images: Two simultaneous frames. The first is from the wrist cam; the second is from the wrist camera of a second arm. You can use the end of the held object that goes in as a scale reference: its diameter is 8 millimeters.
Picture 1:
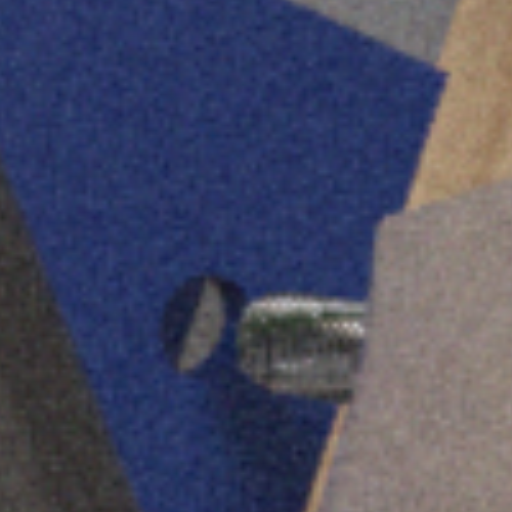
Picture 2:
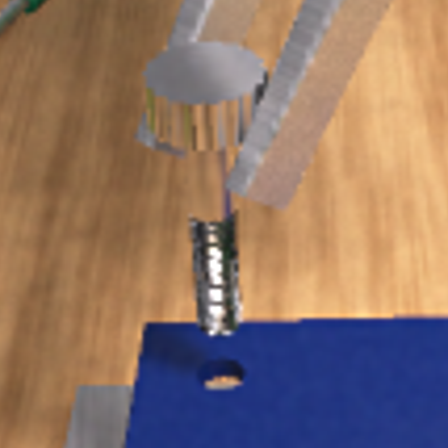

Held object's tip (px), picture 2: (219, 323)
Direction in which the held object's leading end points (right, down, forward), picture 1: [-0.57, 0.06, 0.82]
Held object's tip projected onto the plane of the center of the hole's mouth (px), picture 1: (200, 320)
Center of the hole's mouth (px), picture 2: (220, 373)
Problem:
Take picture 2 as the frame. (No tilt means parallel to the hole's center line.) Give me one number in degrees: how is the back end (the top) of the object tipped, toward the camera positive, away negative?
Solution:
+2°
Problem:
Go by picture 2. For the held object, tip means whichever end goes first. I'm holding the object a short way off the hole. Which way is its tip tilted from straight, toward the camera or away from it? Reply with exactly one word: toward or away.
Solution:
away
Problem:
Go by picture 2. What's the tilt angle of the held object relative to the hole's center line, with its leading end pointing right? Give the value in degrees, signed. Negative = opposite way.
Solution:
-2
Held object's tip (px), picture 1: (275, 339)
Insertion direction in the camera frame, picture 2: [0.07, 0.70, 0.71]
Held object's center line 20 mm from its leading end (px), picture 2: (213, 231)
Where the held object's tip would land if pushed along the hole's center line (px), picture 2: (224, 375)
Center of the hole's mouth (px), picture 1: (205, 326)
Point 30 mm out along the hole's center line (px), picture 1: (407, 379)
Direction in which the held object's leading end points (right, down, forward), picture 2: [0.04, 0.68, 0.74]
